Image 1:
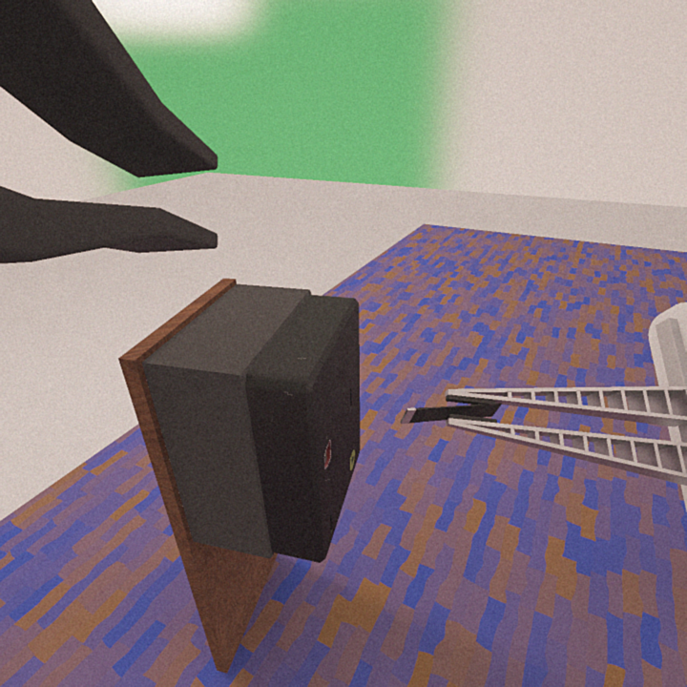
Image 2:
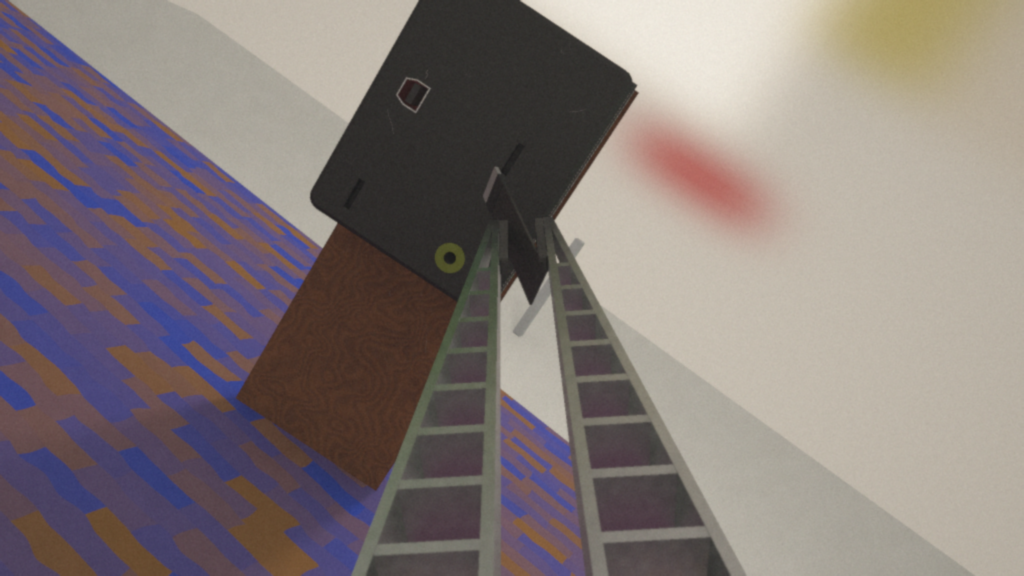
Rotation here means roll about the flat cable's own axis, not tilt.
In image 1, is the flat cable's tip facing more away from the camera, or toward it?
Toward
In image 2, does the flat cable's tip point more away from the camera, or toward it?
Away
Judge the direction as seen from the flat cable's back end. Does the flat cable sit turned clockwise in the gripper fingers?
Yes
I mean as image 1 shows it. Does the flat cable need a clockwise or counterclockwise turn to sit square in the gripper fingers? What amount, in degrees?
25° clockwise
